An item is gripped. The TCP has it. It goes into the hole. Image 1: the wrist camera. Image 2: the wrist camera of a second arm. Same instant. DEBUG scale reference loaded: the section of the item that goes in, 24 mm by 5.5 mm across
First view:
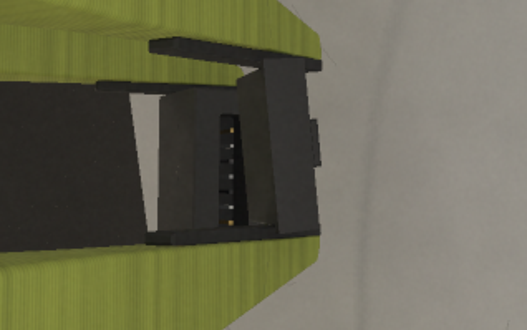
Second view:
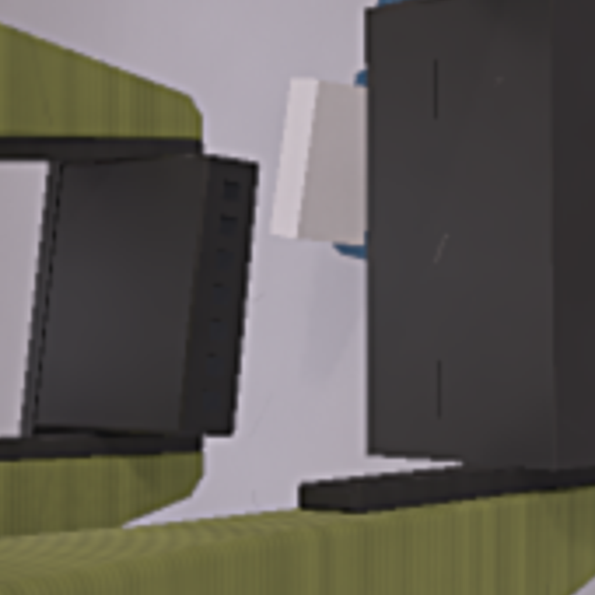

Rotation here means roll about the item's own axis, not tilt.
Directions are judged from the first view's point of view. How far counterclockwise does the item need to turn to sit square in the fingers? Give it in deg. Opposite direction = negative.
-6
